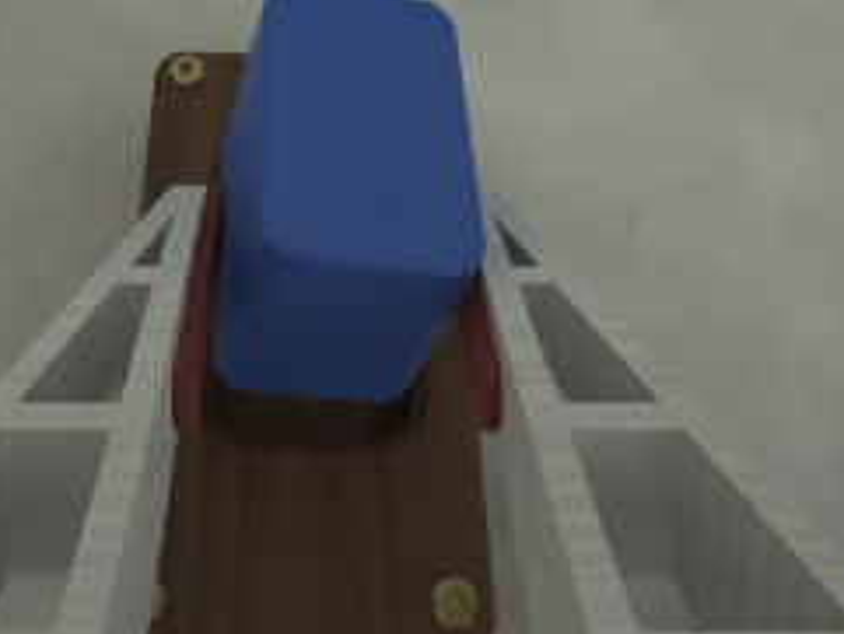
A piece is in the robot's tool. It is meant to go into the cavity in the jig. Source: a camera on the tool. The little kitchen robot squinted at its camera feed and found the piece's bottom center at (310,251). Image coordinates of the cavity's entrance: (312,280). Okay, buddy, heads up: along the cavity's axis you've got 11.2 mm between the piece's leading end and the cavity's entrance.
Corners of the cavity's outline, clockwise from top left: (223,145), (400,150), (417,440), (205,437)
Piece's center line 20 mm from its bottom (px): (343,170)
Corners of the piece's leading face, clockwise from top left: (228,123), (388,142), (407,402), (214,385)
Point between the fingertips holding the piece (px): (332,207)
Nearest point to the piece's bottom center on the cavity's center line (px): (316,248)
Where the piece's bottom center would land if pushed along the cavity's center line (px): (306,283)
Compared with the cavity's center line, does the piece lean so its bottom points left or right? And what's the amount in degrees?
8.1 deg left
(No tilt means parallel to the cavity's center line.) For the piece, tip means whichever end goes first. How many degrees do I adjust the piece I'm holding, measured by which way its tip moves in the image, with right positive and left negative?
8.1°
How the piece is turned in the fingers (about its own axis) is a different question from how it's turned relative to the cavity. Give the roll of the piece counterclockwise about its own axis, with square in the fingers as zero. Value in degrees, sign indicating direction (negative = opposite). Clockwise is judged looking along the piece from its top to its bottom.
1.0
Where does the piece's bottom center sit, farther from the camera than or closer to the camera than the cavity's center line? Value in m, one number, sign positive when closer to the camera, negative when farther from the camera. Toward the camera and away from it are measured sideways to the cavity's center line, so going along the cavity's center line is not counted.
0.0005
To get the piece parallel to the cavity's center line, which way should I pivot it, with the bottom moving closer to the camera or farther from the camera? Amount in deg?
8.2 deg farther
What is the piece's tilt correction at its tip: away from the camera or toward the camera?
The tip needs 8.2° away from the camera.
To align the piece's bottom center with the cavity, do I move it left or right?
Right
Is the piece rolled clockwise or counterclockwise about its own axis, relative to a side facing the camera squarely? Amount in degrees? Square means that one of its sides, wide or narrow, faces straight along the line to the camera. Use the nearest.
20.8 deg counterclockwise
